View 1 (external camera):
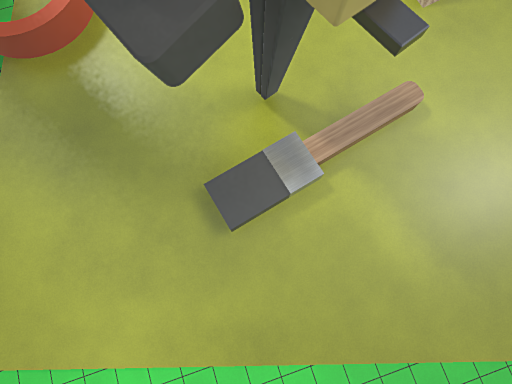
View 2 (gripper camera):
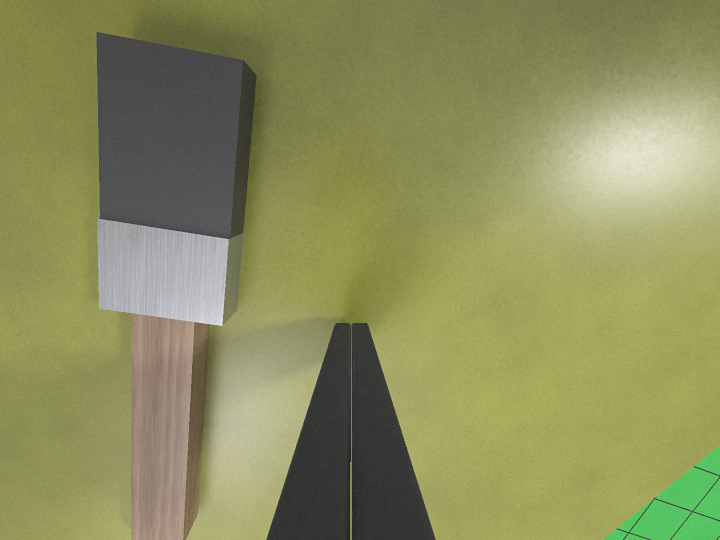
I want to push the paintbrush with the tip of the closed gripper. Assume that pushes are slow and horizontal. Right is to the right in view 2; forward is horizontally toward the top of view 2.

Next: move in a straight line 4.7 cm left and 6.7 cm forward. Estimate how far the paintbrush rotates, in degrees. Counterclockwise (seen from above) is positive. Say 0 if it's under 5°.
14

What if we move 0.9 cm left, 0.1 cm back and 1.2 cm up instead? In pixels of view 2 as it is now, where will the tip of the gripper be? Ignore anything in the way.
(320, 361)
